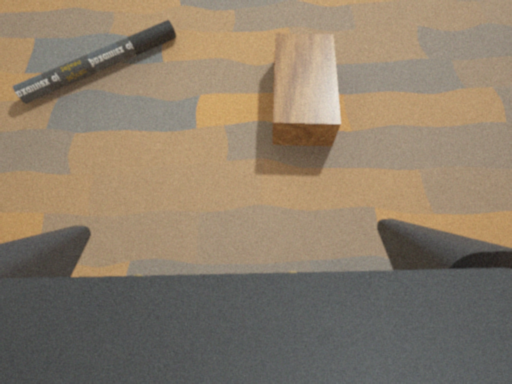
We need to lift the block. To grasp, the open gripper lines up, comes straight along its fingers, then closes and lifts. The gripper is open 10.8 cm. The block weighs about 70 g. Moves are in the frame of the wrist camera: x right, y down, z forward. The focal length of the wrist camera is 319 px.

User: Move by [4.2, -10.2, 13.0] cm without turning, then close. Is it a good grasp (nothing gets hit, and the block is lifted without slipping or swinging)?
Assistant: Yes.

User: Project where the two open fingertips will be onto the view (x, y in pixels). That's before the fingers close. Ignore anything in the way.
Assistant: [229, 80] and [367, 77]
